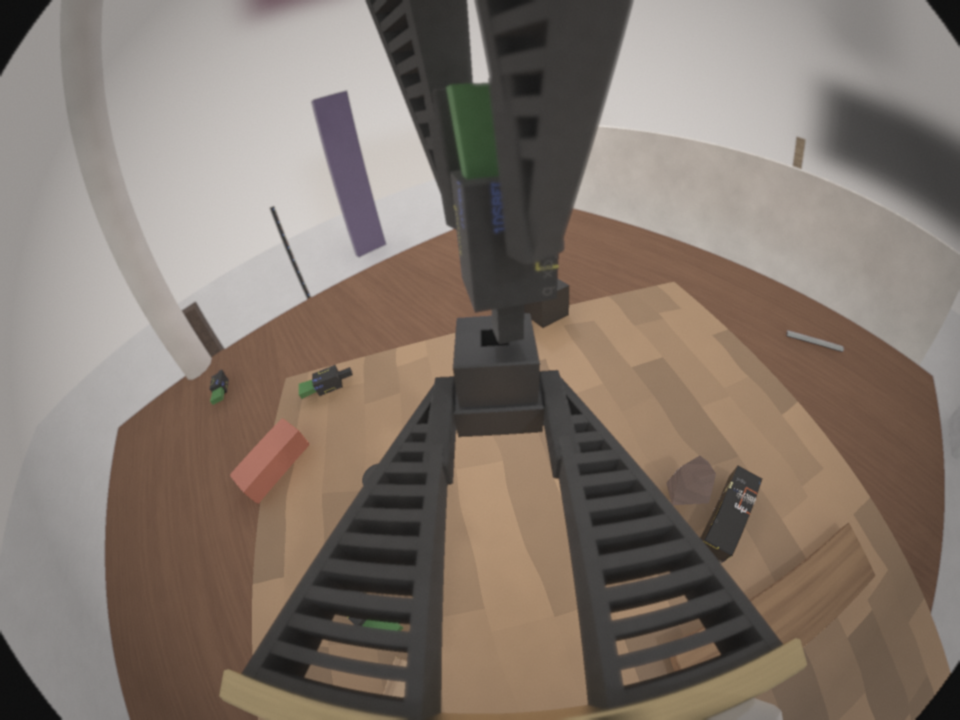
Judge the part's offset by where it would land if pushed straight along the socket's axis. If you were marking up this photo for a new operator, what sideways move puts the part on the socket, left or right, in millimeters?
Left, 3.1 mm
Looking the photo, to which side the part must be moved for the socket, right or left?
Left
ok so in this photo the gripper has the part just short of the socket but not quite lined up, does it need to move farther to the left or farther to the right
farther to the left
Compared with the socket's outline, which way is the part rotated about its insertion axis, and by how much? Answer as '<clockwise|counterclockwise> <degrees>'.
counterclockwise 12
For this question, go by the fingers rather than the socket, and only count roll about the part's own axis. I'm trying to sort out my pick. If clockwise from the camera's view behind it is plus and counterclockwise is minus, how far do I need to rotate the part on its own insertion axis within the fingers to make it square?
-19°
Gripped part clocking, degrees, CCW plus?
-19°
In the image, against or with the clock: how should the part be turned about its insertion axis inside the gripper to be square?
against the clock
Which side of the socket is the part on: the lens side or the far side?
the lens side
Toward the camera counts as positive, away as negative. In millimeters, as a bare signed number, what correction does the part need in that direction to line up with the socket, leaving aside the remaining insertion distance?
-1.9
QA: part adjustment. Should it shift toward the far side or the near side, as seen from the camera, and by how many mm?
Far side, 1.9 mm
